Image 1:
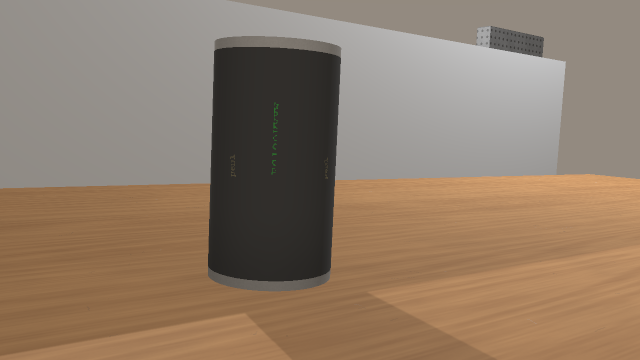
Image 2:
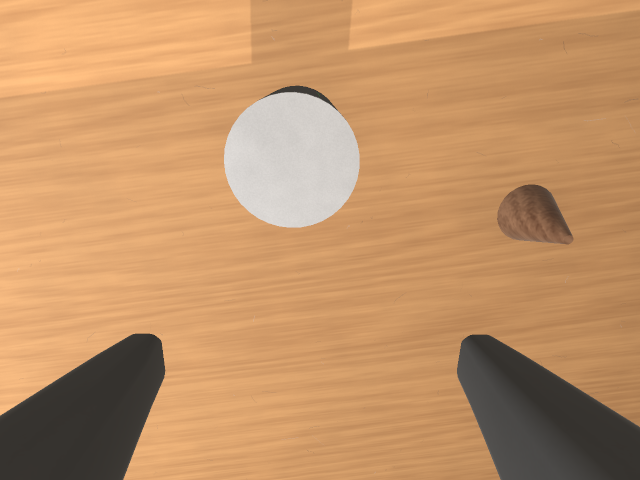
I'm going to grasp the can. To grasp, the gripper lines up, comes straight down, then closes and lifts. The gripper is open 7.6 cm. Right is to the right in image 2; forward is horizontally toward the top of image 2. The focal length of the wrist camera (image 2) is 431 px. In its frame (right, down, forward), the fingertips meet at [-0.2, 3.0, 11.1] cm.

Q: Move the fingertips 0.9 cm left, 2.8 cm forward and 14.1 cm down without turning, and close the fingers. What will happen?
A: It's held firmly, and lifts cleanly.

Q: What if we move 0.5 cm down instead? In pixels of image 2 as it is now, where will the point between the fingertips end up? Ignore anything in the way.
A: [312, 345]

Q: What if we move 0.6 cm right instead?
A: [336, 356]

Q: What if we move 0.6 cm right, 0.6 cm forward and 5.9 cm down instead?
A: [325, 247]
